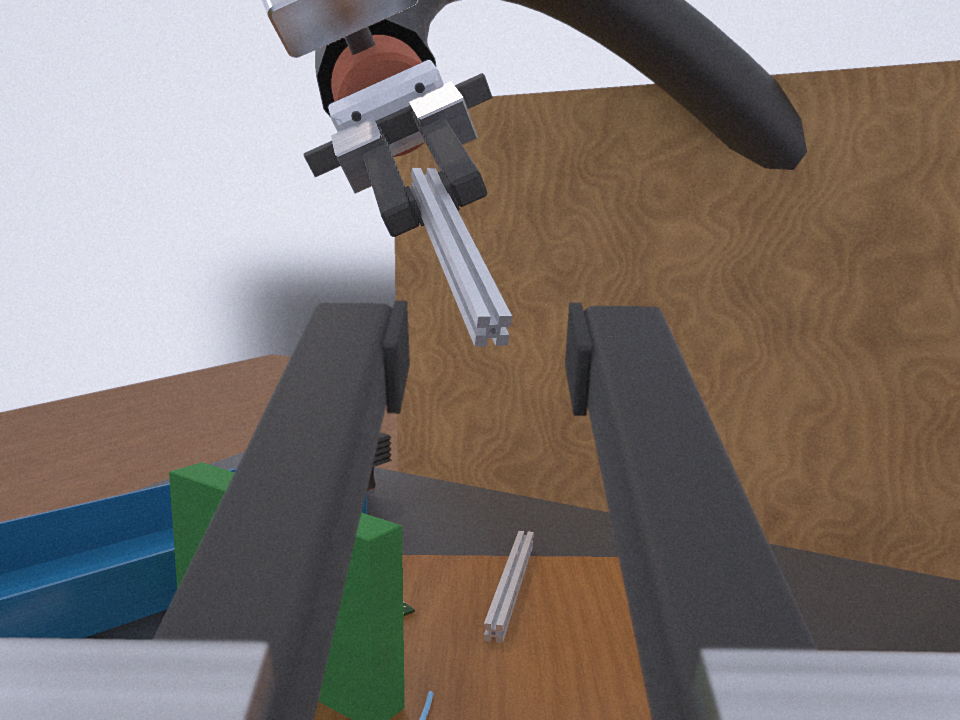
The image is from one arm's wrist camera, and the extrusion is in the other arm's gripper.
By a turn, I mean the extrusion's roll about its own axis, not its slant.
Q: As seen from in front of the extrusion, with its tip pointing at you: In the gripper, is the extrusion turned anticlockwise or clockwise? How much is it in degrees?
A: clockwise, 26°
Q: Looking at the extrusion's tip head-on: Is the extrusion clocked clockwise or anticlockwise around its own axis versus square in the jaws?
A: clockwise
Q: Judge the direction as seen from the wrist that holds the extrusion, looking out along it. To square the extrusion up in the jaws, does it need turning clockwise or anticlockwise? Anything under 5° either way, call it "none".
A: clockwise
